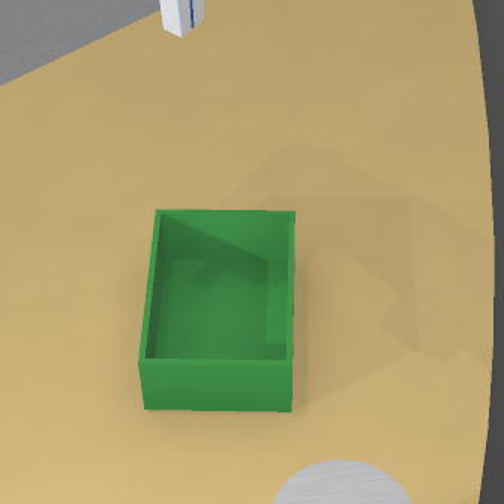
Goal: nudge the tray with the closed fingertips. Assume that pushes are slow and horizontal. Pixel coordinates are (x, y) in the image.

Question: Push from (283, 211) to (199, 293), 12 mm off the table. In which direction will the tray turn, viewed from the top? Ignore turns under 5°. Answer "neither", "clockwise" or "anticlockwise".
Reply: anticlockwise
